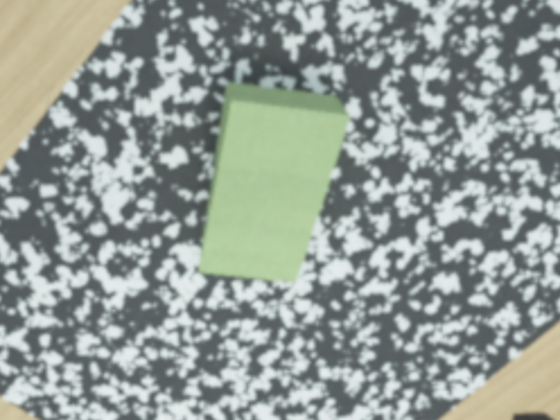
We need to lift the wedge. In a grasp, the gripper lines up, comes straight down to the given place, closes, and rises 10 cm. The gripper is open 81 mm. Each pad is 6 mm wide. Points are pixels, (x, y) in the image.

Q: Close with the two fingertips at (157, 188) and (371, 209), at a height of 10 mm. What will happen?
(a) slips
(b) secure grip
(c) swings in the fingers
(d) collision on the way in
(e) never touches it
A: b
